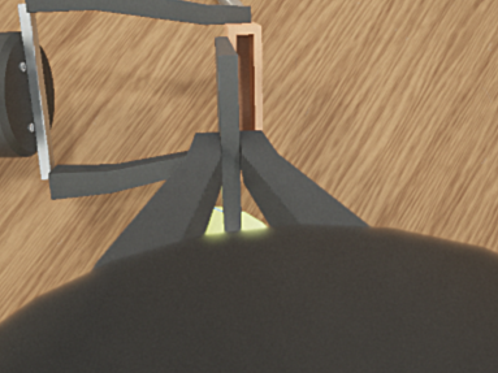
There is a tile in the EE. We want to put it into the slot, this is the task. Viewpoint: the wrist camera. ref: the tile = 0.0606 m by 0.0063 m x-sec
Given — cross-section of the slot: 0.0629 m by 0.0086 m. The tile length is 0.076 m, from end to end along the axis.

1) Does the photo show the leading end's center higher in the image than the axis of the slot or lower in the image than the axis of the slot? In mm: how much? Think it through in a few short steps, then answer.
Leading end at (223, 99), slot at (246, 99)
Gap along the axis ≈ 0.2 mm
Pushed straight in, it lands at (223, 99)
Its miss has a component of 0.2 px up in the image
Scale that way ≈ 2.0 px/mm
Offset = 0.2 / 2.0 = 0.1 mm
Answer: Higher, 0.1 mm
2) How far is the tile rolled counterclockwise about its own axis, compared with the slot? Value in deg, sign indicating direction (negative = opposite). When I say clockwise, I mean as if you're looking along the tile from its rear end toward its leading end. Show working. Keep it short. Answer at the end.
Across its leading end, its midline runs from (216, 99) to (229, 99)
Matched to the slot, that would run from (216, 99) to (229, 99)
So it's rolled about 0°
Answer: 0
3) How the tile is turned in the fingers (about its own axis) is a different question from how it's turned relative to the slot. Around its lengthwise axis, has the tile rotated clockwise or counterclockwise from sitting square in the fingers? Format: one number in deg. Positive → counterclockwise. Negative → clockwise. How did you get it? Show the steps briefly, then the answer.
Across its leading end, its midline runs from (216, 99) to (229, 99)
Square in the fingers, that would run from (216, 99) to (229, 99)
So it's rolled about 0°
Answer: 0
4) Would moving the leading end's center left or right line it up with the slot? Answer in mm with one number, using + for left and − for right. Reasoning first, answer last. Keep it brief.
Leading end at (223, 99), slot at (246, 99)
Gap along the axis ≈ 0.2 mm
Pushed straight in, it lands at (223, 99)
Its miss has a component of 23.1 px left
Scale that way ≈ 2.05 px/mm
Offset = 23.1 / 2.05 = 11.3 mm
Answer: -11.3
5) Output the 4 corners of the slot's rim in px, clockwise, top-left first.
(235, 34), (253, 33), (256, 159), (239, 160)
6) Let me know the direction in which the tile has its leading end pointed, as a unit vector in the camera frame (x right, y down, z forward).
[0.00, -0.24, 0.97]
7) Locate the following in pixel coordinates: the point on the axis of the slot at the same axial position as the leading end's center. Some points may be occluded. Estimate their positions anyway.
(246, 99)
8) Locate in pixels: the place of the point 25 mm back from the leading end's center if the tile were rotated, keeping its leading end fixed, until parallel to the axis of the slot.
(225, 111)
